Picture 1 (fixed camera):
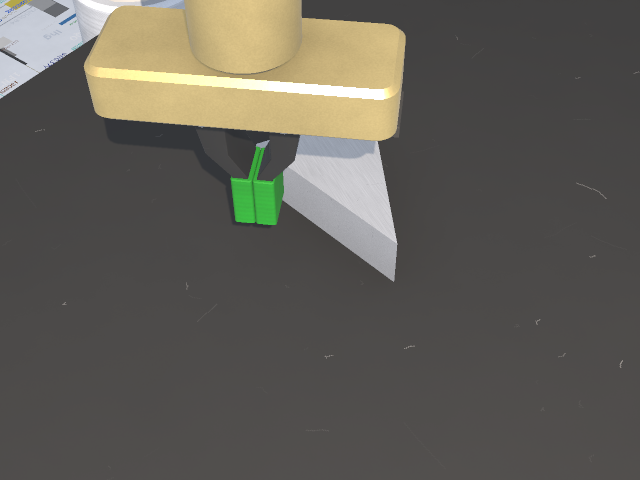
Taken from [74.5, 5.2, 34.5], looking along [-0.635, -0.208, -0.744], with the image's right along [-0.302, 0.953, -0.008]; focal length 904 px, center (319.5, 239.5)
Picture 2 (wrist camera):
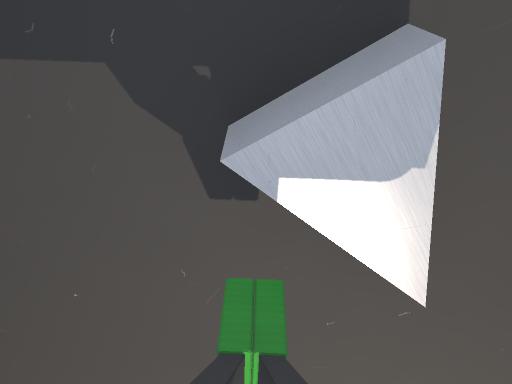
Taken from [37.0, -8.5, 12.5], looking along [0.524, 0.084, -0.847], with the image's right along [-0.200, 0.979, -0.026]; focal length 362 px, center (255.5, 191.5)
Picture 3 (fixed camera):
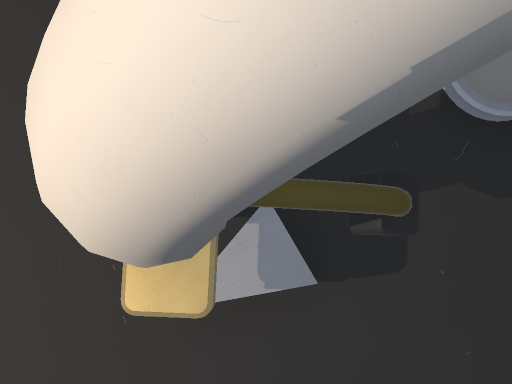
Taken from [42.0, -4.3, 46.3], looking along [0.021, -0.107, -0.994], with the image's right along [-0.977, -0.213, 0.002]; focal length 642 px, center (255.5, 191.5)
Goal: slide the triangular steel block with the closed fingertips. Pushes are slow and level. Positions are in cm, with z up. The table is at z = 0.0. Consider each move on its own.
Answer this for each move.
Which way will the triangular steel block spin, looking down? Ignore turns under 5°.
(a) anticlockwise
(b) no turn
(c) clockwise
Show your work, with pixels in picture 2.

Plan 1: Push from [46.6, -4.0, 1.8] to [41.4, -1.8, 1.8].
Center of mass: [355, 168]
Path: [324, 270] to [436, 169]
Looking along the push, its line passes 2.0 cm right of the center of mass.
Pushing on the right turns it counterclockwise.
Answer: a

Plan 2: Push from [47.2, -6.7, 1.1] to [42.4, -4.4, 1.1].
Center of mass: [355, 168]
Path: [257, 257] to [346, 168]
The line of the push goes through the center of mass.
That leaves almost no lever to turn it.
Answer: b

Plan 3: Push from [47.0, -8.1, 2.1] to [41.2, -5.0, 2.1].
Center of mass: [355, 168]
Path: [222, 264] to [345, 148]
Looking along the push, its line passes 1.1 cm left of the center of mass.
Pushing on the left turns it clockwise.
Answer: c
